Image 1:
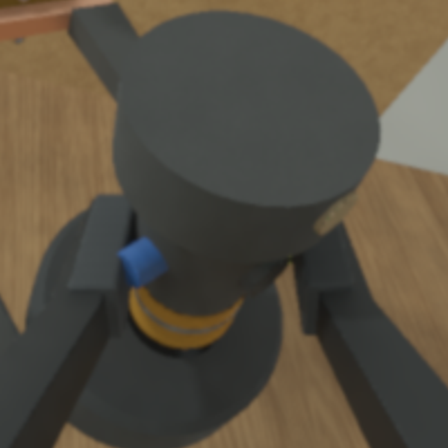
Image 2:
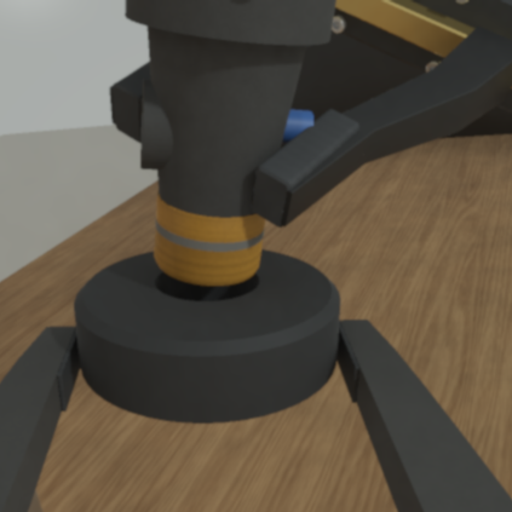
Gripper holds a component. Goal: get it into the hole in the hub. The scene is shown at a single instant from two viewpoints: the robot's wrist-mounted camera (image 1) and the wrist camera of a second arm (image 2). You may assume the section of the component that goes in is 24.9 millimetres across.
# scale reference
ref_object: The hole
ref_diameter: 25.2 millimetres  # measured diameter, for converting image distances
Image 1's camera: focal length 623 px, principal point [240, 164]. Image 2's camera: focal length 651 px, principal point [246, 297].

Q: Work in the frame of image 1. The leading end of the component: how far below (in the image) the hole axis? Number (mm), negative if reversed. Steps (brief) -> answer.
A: Leading end at [182, 298], hole at [176, 306]
Gap along the axis ≈ 4.6 mm
Pushed straight in, it lands at [176, 306]
Its miss has a component of 0.2 px down in the image
Scale that way ≈ 3.88 px/mm
Offset = 0.2 / 3.88 = 0.1 mm
Answer: 0.1
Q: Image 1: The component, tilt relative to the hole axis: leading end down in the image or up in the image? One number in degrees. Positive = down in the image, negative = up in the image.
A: 1
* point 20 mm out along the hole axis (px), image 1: [203, 268]
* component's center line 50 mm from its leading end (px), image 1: [230, 166]
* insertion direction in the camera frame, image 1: [-0.37, 0.58, 0.73]
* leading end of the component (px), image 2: [206, 262]
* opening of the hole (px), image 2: [207, 280]
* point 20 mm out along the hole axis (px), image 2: [205, 199]
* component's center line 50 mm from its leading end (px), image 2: [227, 39]
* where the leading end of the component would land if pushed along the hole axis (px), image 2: [207, 280]
